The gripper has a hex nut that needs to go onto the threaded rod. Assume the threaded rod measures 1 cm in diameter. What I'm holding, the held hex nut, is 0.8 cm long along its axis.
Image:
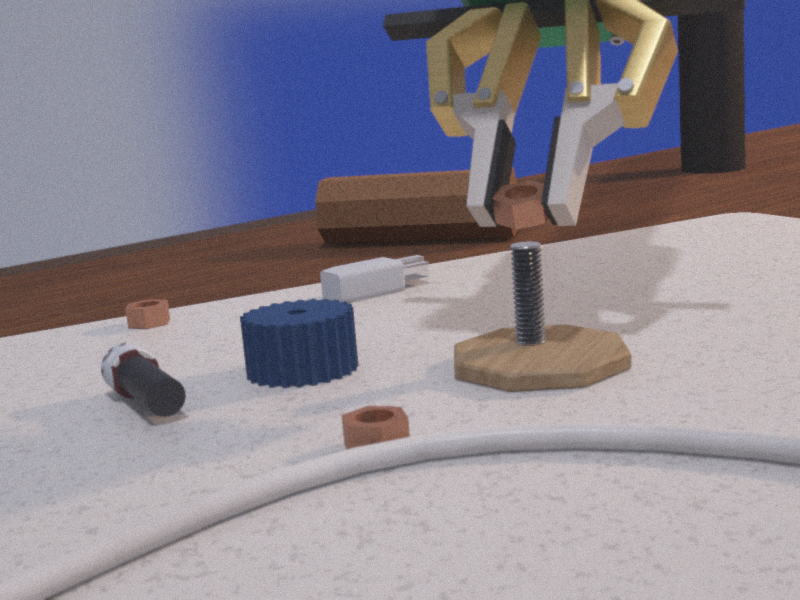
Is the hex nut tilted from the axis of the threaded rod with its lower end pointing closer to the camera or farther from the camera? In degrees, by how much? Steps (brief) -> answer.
If it were straight, the hex nut would be seen about 81° from end-on
It's seen about 65° from end-on
Its back end leans 81 - 65 = 16° closer to the camera, so its lower end points farther from the camera
Answer: farther, 16°
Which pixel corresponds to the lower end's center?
x=524, y=217
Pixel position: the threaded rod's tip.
x=525, y=244
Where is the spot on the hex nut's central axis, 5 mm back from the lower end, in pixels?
x=522, y=202
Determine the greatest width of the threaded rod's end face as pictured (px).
30 px
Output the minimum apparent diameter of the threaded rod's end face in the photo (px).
5 px
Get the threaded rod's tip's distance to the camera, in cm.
33.9 cm
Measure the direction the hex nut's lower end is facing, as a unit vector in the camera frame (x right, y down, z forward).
[0.19, 0.86, 0.46]
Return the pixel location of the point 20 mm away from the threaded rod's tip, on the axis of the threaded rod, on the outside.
x=522, y=181
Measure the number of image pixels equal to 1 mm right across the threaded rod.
3.2
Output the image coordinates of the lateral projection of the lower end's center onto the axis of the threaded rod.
x=524, y=215
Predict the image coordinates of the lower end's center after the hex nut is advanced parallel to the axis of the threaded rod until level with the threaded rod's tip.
x=526, y=245
